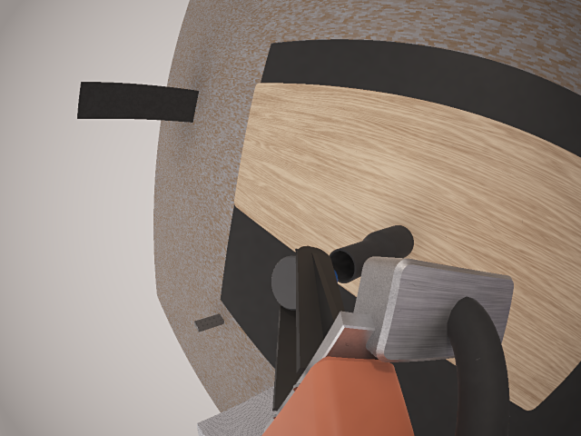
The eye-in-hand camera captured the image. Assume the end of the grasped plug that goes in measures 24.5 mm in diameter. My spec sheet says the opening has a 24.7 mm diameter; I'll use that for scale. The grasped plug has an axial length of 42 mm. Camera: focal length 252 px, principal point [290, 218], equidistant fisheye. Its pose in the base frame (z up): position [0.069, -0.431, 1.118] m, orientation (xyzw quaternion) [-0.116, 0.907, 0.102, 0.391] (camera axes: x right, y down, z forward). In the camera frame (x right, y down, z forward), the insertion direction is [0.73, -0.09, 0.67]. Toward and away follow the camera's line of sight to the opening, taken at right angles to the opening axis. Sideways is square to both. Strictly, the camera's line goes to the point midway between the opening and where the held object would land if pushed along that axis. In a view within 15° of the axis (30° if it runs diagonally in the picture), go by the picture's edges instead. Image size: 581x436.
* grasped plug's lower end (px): [326, 279]
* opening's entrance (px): [341, 266]
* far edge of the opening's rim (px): [330, 271]
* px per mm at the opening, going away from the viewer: 1.0
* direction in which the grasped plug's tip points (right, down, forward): [0.64, 0.13, 0.76]
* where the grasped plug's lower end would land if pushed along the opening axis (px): [337, 274]
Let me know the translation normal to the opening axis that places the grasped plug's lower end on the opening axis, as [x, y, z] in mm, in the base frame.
[-1.7, -7.9, 0.0]
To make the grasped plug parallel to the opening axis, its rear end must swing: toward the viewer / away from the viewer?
away
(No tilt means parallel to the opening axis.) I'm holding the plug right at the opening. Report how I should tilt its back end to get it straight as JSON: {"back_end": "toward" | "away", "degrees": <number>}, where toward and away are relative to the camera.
{"back_end": "away", "degrees": 12}
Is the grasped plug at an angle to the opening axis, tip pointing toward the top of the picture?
no
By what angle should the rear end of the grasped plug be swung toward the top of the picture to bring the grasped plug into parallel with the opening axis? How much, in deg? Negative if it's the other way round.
-8
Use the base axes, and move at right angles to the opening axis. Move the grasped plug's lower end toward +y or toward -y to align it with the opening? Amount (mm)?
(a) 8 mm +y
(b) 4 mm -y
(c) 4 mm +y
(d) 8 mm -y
d
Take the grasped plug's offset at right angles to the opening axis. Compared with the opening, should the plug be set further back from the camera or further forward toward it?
Further forward
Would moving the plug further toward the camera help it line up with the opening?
Yes
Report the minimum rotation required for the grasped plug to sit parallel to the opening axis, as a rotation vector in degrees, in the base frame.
[-15, 3, 0]
